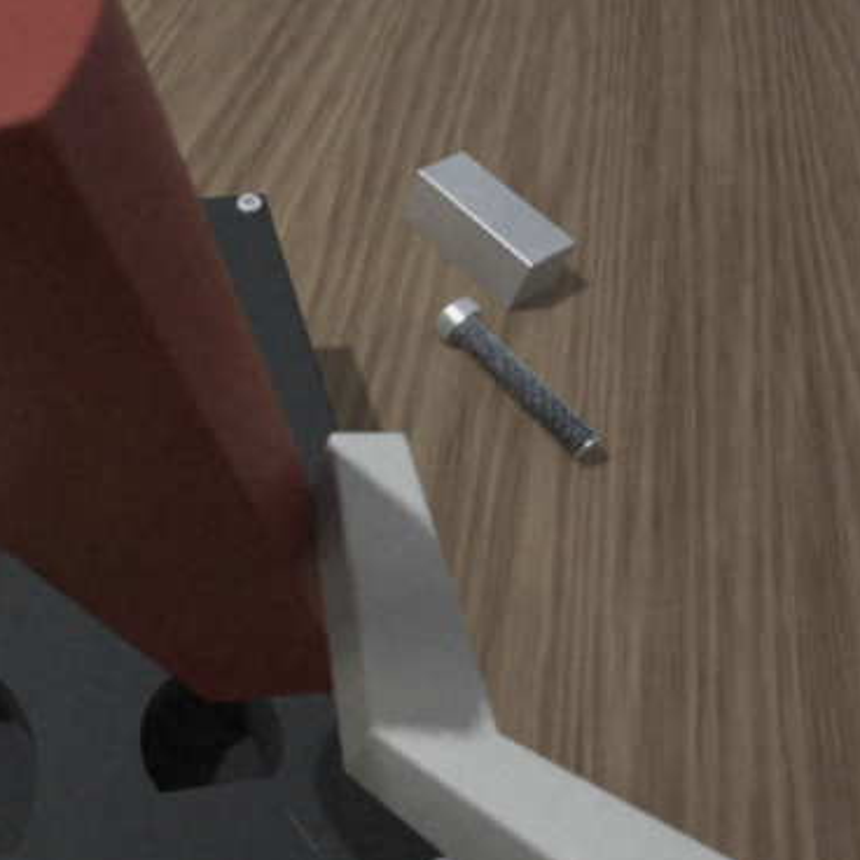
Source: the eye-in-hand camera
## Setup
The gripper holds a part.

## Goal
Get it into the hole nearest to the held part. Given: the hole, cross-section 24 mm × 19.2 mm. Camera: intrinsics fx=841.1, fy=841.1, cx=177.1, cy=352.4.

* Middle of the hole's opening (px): (211, 737)
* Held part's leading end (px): (276, 642)
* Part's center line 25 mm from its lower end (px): (230, 583)
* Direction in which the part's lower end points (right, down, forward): [0.28, 0.52, 0.80]
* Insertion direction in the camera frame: [-0.05, 0.61, 0.79]
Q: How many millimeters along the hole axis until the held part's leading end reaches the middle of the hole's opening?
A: Can't tell exactly when looking along the axis: about 36 to 52 mm. A side view would settle it.
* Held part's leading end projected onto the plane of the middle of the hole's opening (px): (239, 731)
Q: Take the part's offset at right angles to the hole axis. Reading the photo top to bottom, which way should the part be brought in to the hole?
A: Toward the bottom
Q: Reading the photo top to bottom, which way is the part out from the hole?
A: Toward the top
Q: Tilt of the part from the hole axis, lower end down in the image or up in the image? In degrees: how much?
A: 4.8° up
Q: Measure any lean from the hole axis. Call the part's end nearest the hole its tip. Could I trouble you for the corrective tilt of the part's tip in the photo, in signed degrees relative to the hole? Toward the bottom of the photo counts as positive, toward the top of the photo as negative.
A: +4.8°
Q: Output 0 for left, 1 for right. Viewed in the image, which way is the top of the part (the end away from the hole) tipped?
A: 0
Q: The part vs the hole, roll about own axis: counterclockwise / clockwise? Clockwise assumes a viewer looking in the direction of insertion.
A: Clockwise
